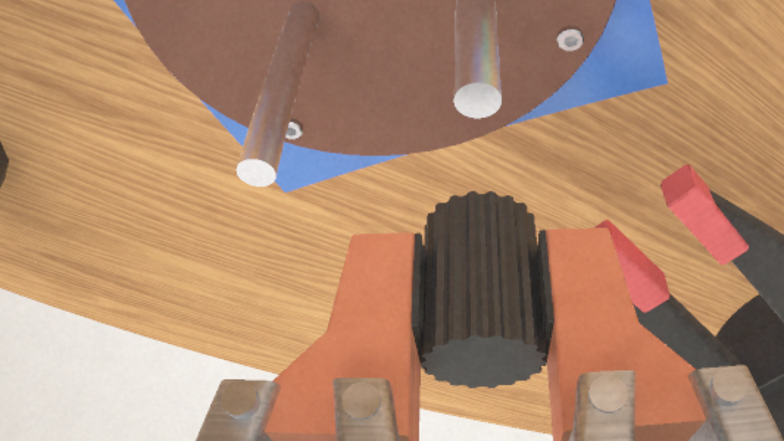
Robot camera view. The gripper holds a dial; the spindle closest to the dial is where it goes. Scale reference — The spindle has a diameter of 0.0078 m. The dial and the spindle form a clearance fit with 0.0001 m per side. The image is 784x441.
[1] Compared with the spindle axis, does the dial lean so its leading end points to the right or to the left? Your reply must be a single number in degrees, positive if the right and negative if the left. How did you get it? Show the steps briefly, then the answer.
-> Leading end at (480, 226)
20 mm back along its center line: (483, 343)
If it were straight, that would be at (483, 343)
The difference has a component of 0.0 px to the right
At about 7.33 px/mm, that's 0.0 / 7.33 = 0.0 mm
Its back end leans asin(0.0 / 20) = 0° that way
So: 0

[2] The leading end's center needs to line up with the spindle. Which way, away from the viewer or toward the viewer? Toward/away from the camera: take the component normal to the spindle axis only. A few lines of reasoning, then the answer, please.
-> Leading end at (480, 226), spindle at (477, 100)
Gap along the axis ≈ 18.9 mm
Pushed straight on, it lands at (478, 139)
Its miss has a component of 38.2 px away from the viewer
Scale that way ≈ 4.32 px/mm
Offset = 38.2 / 4.32 = 8.8 mm
So: Toward

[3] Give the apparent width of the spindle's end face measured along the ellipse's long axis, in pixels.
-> 48

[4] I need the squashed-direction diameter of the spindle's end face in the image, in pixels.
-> 35

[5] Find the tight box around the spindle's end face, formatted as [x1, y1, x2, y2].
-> [453, 82, 501, 118]

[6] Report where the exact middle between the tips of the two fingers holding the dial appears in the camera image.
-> (480, 258)

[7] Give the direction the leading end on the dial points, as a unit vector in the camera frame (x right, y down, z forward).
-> [-0.03, -0.82, 0.58]

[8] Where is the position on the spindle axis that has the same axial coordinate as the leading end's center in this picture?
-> (480, 189)

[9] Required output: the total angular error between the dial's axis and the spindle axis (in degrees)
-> 0
